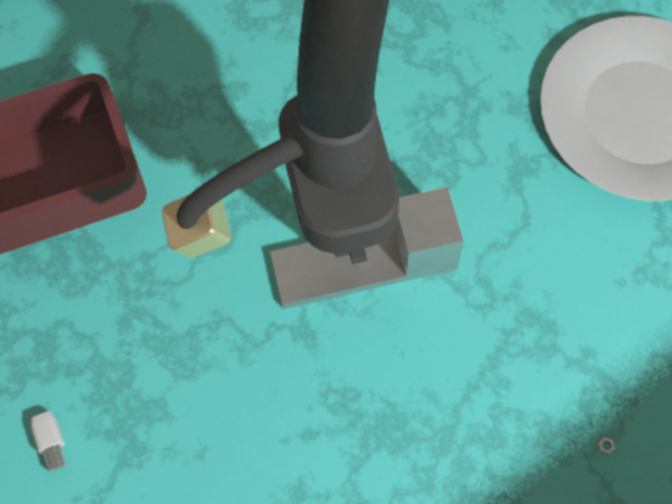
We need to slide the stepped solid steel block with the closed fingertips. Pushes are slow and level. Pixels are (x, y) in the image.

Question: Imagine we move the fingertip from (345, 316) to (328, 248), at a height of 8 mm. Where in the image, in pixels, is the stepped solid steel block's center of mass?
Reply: (398, 244)

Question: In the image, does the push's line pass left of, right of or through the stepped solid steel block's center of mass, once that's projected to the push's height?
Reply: Left of it

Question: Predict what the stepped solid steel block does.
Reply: It slides, and turns clockwise by about 30° (seen from above).
